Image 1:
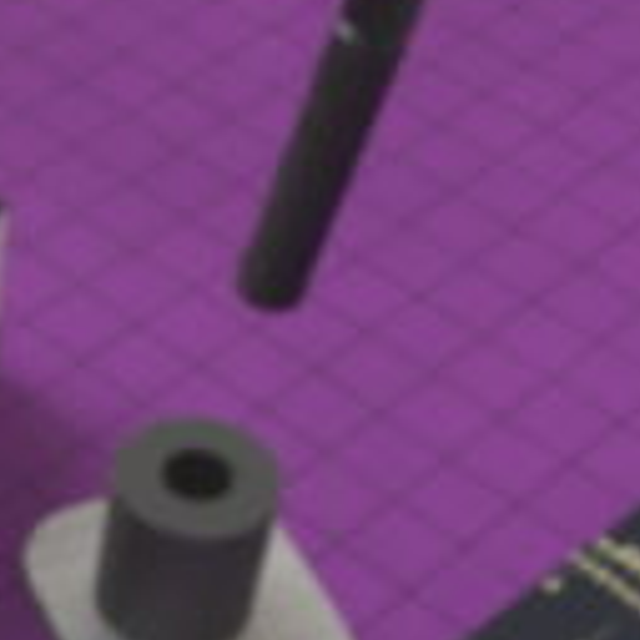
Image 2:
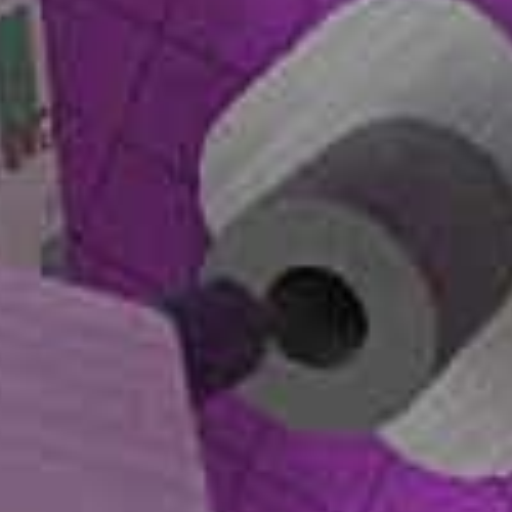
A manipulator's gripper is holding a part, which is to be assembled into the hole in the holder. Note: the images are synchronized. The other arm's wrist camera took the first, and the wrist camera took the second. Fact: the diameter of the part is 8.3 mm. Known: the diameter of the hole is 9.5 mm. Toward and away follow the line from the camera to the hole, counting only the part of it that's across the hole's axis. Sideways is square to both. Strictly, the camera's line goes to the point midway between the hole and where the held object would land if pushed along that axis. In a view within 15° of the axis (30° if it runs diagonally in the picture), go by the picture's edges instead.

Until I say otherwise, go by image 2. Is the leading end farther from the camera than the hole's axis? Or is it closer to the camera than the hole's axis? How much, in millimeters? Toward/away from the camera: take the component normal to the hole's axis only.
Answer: 7.4 mm closer
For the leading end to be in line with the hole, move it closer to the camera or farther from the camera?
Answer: Farther
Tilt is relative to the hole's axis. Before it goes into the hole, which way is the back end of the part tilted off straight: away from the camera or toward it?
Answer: The back end is tilted 13° toward the camera.
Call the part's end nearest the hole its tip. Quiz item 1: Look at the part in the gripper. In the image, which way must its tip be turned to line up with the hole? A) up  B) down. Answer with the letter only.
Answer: A
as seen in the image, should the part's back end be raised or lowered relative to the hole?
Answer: it should be lowered.
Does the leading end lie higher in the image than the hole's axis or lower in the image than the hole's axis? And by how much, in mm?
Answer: 4.3 mm higher
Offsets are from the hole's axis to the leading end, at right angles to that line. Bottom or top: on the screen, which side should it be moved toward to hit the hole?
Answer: bottom
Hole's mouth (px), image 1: x=197, y=475
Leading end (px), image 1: x=264, y=297
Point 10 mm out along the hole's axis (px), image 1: x=209, y=418
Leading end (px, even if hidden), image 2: x=220, y=329
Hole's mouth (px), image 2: x=314, y=318
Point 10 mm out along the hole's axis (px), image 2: x=268, y=360
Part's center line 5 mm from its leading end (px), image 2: x=200, y=340
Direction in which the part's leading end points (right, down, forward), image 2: [0.41, -0.08, 0.91]
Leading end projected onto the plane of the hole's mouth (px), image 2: x=336, y=229
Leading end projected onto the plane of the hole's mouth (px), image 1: x=233, y=438
